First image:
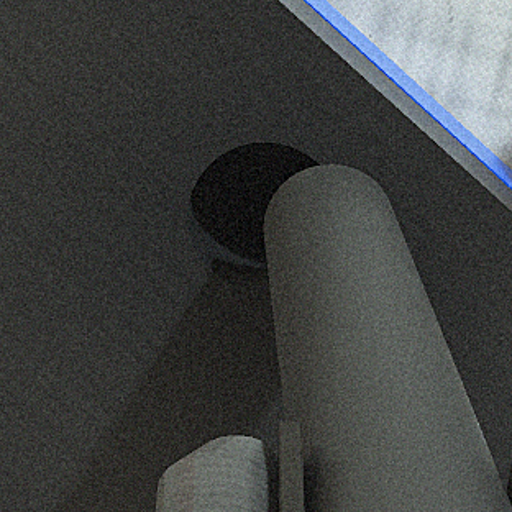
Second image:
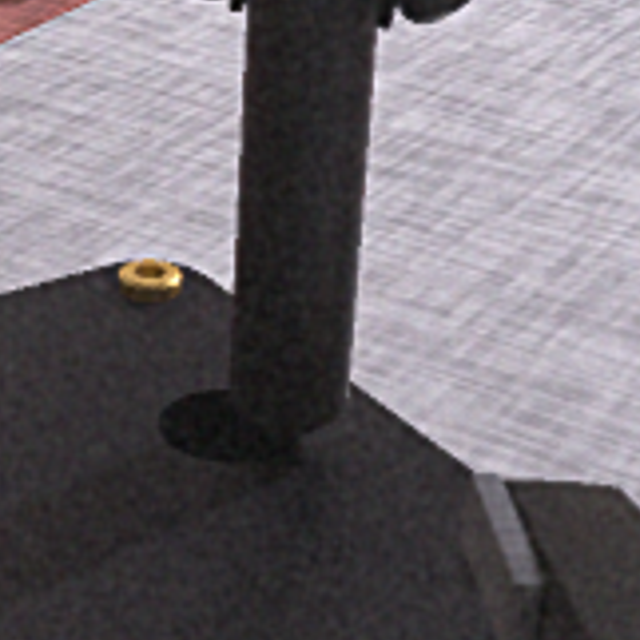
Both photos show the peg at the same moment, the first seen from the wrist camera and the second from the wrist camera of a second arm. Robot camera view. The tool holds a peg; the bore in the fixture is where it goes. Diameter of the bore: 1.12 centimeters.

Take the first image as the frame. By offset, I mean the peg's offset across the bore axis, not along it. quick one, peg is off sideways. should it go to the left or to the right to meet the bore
to the left
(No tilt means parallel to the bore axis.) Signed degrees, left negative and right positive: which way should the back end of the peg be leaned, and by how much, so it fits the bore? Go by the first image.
-2°
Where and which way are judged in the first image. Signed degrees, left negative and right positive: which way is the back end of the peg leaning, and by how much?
+2°
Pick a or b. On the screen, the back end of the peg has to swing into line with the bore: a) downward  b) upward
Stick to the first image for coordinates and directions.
b
